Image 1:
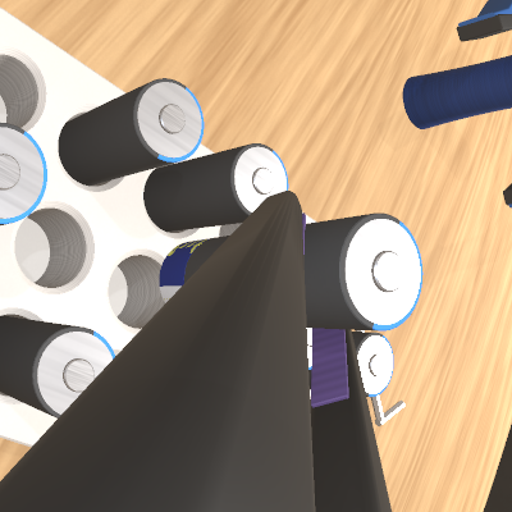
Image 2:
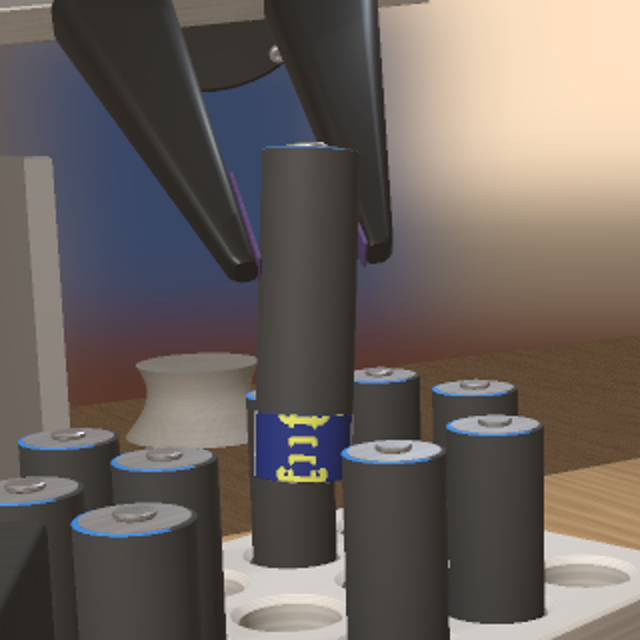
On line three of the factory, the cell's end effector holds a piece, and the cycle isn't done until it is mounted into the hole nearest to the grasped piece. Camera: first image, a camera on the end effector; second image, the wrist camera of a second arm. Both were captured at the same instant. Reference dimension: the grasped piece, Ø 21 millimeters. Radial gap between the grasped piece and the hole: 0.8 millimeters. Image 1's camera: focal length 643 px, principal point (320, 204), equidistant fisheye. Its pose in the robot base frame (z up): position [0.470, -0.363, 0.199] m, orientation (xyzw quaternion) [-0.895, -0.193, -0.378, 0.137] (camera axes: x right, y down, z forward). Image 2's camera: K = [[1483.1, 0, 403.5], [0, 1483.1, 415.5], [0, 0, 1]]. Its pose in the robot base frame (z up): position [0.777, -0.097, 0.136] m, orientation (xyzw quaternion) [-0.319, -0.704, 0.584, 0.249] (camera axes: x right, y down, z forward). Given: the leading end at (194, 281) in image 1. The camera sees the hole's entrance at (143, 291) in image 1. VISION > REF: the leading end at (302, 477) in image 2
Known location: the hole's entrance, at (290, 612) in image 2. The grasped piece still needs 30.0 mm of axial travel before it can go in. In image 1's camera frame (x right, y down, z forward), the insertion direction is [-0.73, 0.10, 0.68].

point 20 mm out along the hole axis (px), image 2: (286, 524)
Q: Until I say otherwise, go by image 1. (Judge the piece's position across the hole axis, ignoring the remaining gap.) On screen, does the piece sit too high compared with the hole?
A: Yes
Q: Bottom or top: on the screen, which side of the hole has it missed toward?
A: top
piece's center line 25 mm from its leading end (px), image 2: (305, 361)
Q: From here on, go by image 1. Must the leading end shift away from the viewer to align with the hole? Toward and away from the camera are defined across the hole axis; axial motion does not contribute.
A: yes
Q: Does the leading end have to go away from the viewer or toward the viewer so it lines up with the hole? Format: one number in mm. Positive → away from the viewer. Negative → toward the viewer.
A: +2.4
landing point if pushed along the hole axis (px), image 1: (136, 281)
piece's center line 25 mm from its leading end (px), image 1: (245, 278)
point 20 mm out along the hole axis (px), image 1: (180, 292)
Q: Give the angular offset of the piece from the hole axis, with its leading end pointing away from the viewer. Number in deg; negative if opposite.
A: +7.4
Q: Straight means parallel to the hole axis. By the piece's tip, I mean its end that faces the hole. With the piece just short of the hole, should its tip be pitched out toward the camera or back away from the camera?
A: Out toward the camera
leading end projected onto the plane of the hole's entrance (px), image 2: (307, 610)
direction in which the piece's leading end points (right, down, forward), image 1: [-0.64, 0.12, 0.76]
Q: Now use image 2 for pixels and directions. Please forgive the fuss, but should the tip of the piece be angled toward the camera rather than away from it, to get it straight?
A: No
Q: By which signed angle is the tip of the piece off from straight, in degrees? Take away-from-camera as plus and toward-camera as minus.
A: -6.4°
